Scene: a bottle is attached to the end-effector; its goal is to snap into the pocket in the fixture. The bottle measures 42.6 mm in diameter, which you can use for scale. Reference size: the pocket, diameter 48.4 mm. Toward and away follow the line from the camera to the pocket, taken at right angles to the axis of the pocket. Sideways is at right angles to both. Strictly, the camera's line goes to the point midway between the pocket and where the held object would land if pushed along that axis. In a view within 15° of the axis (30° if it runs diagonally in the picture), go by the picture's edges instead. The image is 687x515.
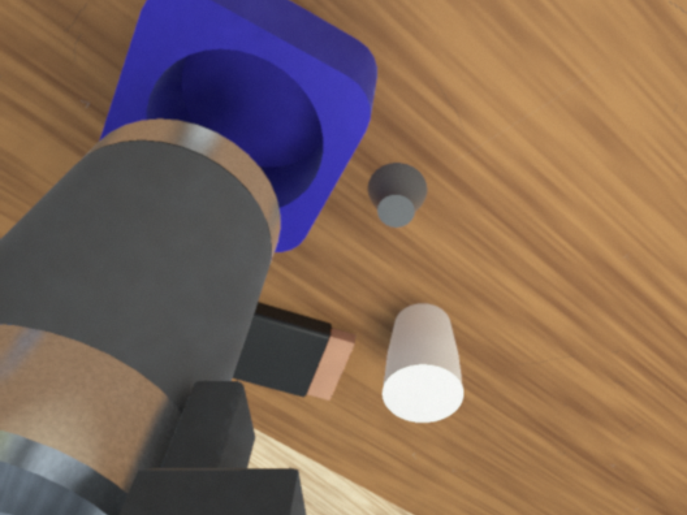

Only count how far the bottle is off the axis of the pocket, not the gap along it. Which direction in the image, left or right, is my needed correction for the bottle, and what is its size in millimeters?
Right, 1.7 mm

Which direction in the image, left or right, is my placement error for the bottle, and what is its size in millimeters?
Left, 1.7 mm

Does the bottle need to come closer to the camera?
No.

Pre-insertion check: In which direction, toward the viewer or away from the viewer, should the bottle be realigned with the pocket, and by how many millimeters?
Away from the viewer, 0.9 mm

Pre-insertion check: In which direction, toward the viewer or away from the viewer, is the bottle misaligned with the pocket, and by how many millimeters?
Toward the viewer, 0.9 mm
